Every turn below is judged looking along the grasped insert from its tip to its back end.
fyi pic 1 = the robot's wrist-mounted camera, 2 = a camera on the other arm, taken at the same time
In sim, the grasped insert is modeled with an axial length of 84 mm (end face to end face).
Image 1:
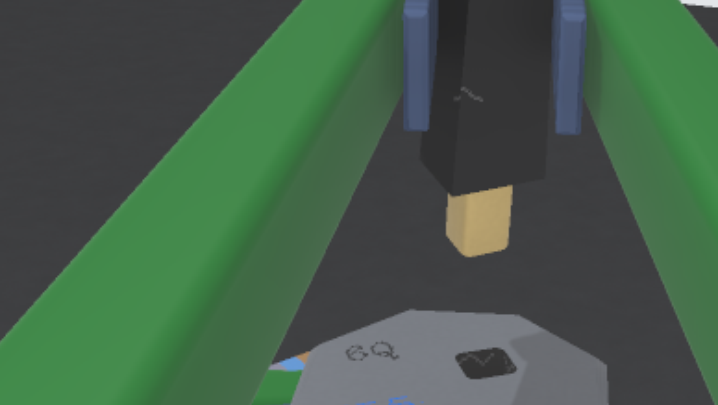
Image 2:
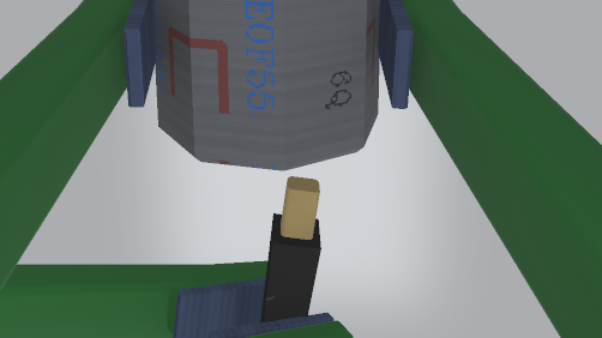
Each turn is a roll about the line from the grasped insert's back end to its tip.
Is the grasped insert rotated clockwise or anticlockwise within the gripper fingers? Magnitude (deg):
clockwise, 27°
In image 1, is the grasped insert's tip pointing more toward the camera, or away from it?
away
